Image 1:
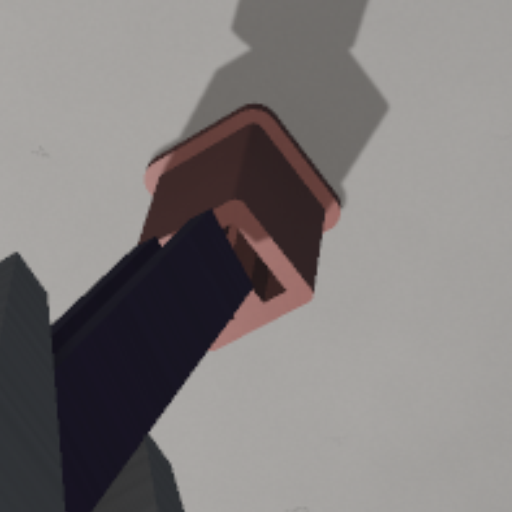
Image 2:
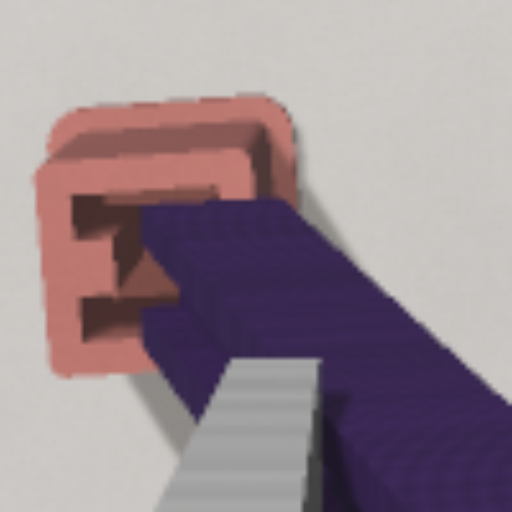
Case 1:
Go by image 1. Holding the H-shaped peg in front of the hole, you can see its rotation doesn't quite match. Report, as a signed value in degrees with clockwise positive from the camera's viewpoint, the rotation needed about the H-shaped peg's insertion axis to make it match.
-4 degrees
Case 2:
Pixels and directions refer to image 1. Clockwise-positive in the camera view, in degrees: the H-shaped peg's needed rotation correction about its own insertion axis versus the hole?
-4°
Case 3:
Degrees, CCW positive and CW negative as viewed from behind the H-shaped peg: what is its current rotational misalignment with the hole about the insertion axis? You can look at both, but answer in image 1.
-4°
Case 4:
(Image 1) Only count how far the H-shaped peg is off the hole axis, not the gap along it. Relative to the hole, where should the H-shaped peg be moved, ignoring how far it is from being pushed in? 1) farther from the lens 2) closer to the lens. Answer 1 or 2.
1
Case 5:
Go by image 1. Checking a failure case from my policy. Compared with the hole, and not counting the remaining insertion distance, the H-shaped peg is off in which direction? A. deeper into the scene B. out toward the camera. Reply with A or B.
B
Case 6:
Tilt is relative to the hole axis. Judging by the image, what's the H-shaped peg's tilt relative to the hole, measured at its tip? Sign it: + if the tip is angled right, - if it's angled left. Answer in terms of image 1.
8°
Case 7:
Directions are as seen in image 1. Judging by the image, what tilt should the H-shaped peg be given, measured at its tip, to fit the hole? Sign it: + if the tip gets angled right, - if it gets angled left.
-8°
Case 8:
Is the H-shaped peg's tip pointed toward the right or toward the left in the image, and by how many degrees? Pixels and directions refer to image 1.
Toward the right, 8°
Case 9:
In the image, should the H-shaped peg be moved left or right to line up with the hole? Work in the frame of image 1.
Right
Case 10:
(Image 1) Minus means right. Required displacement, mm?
-3.8 mm
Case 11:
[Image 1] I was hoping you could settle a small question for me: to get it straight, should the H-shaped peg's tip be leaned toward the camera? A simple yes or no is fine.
Yes
